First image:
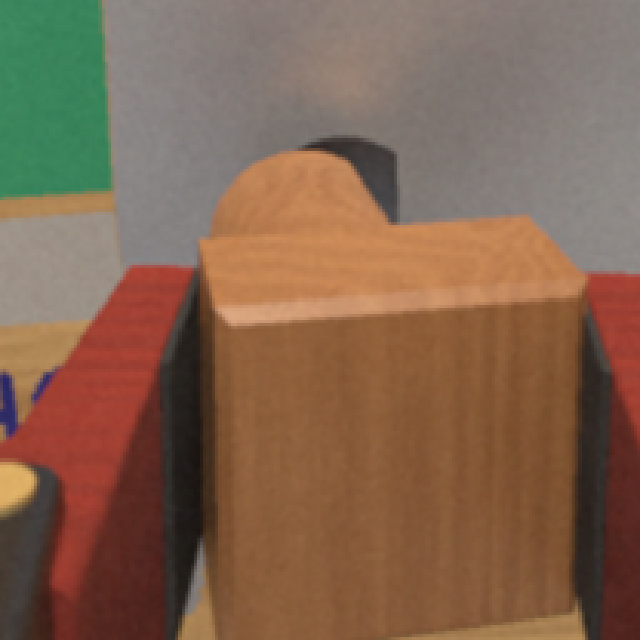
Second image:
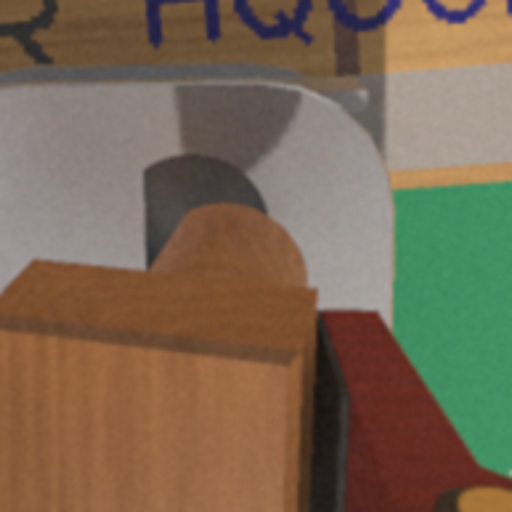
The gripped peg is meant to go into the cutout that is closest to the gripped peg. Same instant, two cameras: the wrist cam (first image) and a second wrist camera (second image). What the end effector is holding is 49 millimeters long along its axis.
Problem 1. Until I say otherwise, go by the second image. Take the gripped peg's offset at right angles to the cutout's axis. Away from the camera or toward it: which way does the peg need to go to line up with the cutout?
toward
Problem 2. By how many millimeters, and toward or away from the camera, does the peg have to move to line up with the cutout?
3.2 mm toward the camera.
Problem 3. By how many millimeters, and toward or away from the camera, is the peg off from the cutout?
3.2 mm away from the camera.
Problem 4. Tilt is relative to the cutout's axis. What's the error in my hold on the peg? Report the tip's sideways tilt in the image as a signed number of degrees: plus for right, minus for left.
13°
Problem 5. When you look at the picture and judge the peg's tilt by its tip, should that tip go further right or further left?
The tip should go further left.
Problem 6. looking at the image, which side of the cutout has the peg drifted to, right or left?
right
